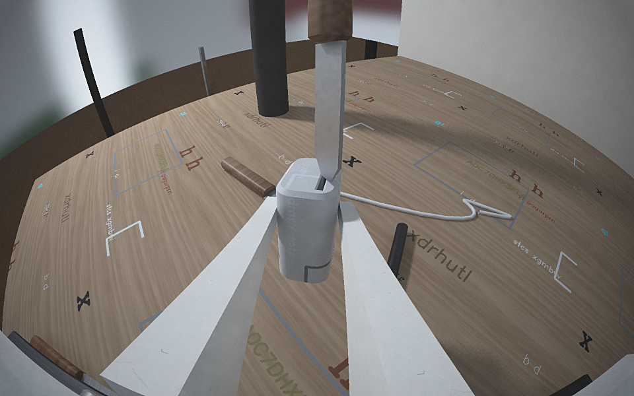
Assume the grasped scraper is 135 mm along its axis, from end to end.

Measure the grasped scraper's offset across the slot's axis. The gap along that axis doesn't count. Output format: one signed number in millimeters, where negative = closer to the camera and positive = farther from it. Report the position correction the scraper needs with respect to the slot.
2.5
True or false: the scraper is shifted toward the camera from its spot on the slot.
True
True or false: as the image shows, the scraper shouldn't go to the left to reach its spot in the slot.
False
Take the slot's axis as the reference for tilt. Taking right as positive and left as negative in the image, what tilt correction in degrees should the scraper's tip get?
-2°
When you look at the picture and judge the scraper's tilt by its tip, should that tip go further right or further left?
The tip should go further left.
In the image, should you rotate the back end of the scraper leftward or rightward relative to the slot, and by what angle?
Rightward, 2°
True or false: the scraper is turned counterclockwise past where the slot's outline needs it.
True
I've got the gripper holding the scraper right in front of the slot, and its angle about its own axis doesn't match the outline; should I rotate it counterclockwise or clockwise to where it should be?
Rotate it 34° clockwise.
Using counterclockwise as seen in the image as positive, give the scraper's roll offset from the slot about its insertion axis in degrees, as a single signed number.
34
